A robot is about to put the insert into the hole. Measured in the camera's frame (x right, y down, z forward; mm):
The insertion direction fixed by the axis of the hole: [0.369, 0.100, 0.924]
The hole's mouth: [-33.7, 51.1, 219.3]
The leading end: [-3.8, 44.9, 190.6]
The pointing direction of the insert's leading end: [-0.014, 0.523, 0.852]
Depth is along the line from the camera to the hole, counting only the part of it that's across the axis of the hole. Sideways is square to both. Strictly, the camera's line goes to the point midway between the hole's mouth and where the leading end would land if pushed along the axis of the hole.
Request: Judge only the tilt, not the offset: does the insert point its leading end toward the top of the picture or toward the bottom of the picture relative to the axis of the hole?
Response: Down
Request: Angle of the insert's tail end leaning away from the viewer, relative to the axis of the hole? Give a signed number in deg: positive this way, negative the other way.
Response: -28
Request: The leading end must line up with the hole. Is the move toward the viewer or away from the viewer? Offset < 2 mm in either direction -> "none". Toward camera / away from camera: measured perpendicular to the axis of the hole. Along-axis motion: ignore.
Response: Away
